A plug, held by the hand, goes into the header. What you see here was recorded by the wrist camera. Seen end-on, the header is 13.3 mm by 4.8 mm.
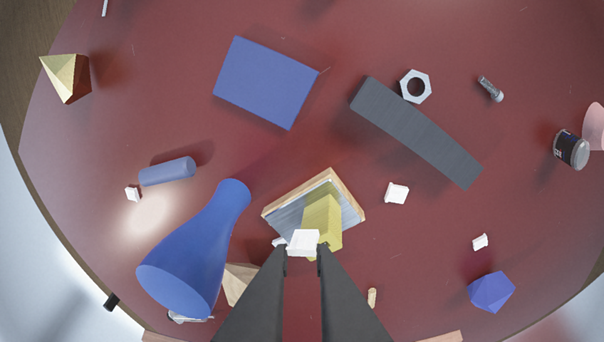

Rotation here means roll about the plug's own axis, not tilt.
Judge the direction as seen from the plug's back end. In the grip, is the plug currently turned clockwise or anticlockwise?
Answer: Anticlockwise

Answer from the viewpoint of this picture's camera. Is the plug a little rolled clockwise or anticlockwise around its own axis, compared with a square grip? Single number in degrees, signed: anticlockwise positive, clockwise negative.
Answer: 13
